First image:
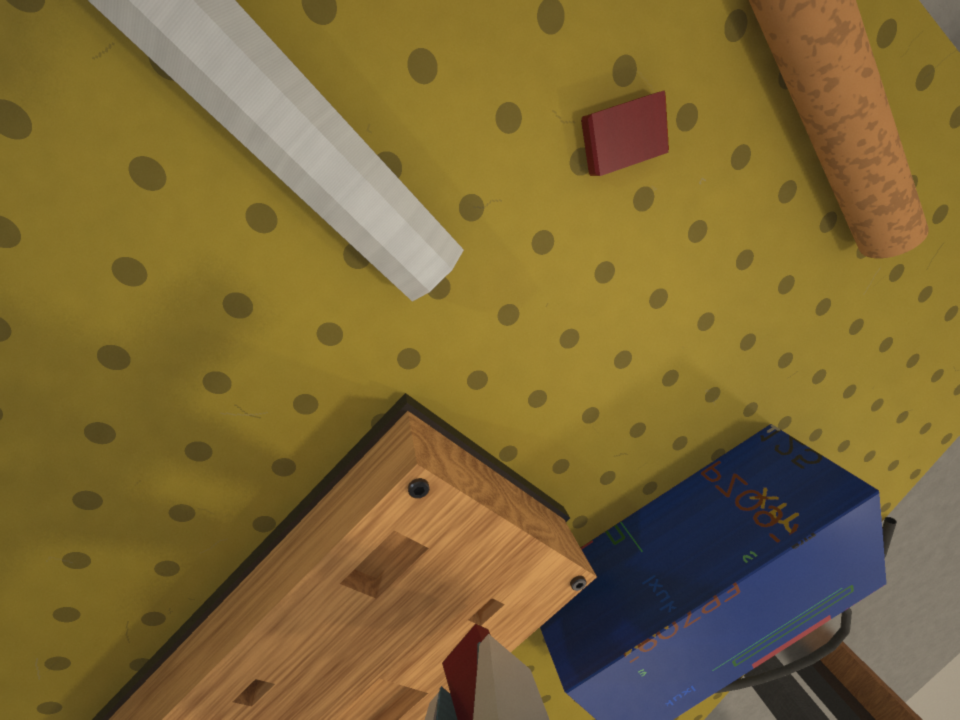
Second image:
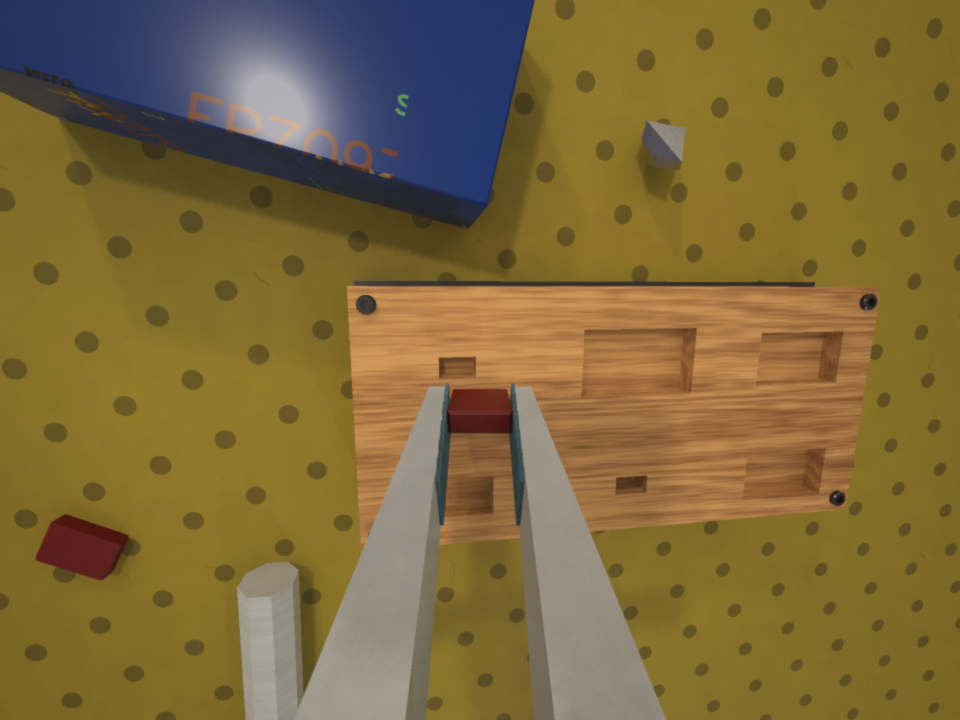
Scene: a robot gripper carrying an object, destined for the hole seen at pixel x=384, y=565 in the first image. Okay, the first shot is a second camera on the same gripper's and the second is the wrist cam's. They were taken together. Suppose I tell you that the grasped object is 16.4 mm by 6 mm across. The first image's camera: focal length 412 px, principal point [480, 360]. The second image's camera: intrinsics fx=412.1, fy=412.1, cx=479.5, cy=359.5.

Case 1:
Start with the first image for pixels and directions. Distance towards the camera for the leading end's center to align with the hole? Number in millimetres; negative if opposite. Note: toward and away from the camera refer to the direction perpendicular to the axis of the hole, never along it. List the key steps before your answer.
The first image: leading end at [464, 643], hole at [384, 565]
The second image: leading end at [480, 397], hole at [458, 497]
Let g be the gap along the axis, d the offset away from the first image's camera, and s the offset to the right in the first image
s ≈ 20.7 mm
In the first image it looks 26.2 mm out along the axis: 0.76 g + 0.65 d - 0.06 s = 26.2
In the second image it looks -27.1 mm out along the axis: 0.48 g - 0.54 d - 0.69 s = -27.1
Solving: g = 9.0 mm, d = 31.7 mm
Answer: 31.7
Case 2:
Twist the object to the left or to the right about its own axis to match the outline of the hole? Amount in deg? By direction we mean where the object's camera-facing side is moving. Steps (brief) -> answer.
Across its leading end, its midline runs from [449, 660] to [479, 626]
Matched to the hole, that would run from [449, 660] to [479, 626]
So it's rolled about 0°
Answer: 0°
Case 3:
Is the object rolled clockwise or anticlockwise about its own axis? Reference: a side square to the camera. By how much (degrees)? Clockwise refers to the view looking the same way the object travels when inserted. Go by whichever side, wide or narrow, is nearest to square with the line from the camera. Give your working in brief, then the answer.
Across its leading end, its midline runs from [449, 660] to [479, 626]
Square to the camera, that would run from [443, 654] to [485, 632]
So it's rolled about 33° anticlockwise
Answer: 33° anticlockwise
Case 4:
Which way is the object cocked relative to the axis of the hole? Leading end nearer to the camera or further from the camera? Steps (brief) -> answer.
Leading end at [464, 643]
10 mm back along its center line: [474, 673]
If it were straight, that would be at [471, 676]
The difference has a component of 1.9 px nearer to the camera
At about 1.95 px/mm, that's 1.9 / 1.95 = 1.0 mm
Its tail end leans asin(1.0 / 10) = 6° that way, so its leading end points further from the camera
Answer: further
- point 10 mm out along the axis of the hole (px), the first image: [386, 596]
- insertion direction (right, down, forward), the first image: [-0.24, -0.40, 0.88]
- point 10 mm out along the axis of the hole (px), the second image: [461, 513]
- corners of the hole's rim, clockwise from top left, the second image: [422, 481], [493, 476], [493, 513], [423, 518]
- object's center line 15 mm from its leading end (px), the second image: [480, 411]
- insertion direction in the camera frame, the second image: [-0.14, -0.17, 0.98]
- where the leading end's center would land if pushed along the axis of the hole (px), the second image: [475, 390]
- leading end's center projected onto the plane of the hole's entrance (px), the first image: [458, 616]
